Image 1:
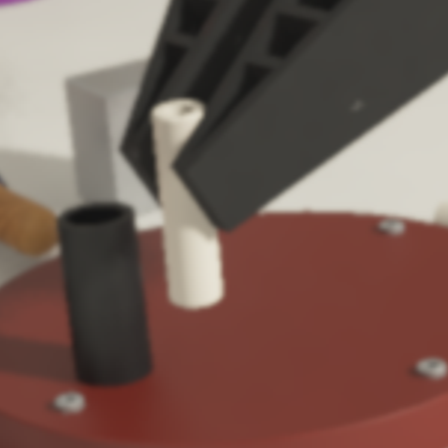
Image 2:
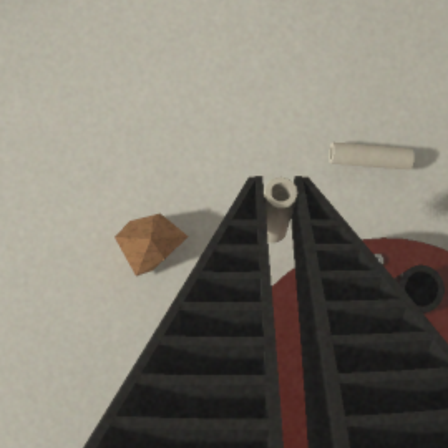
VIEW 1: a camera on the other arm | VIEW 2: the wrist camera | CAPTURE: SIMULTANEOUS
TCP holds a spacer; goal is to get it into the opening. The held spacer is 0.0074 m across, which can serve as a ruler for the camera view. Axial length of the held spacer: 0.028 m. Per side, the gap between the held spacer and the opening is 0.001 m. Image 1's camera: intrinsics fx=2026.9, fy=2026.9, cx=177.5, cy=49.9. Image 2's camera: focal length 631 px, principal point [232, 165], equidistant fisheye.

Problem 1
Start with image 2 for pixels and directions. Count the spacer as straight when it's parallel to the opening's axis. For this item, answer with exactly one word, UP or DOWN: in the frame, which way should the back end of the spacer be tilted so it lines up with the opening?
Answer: DOWN

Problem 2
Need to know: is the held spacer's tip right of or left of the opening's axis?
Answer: Left

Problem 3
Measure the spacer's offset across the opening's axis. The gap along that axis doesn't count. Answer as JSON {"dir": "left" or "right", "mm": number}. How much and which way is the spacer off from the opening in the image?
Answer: {"dir": "left", "mm": 40.3}

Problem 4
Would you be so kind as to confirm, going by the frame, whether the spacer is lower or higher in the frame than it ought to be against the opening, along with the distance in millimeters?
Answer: Higher, 16.2 mm

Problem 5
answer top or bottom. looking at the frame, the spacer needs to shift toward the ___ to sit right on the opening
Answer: bottom
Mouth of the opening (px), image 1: [95, 215]
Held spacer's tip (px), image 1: [195, 295]
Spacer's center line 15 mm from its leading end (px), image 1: [187, 198]
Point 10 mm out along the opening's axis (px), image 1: [88, 156]
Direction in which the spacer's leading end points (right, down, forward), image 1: [0.08, 0.94, 0.32]
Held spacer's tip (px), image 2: [273, 229]
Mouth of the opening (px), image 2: [422, 288]
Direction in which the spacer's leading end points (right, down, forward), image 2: [0.00, 0.39, 0.92]
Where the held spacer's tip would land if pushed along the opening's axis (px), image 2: [273, 229]
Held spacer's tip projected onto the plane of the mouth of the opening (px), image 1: [196, 298]

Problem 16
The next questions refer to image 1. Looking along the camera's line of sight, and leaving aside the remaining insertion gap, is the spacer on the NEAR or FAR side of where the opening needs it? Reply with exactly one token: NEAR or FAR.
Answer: NEAR
